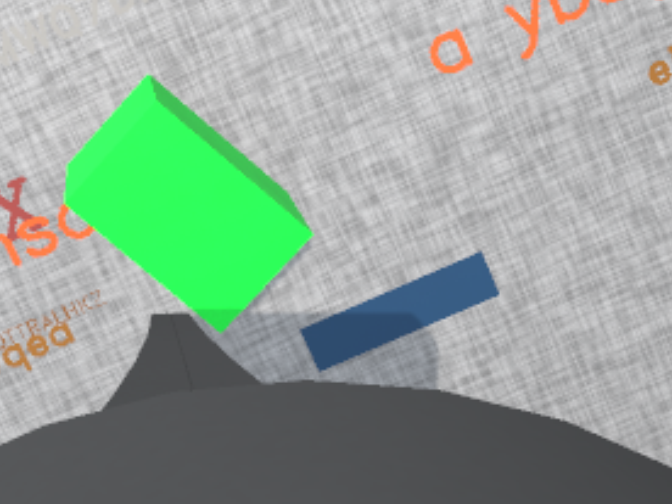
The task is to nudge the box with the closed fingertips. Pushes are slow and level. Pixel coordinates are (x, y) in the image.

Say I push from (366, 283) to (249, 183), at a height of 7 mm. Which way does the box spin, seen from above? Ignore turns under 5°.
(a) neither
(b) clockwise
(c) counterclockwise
c
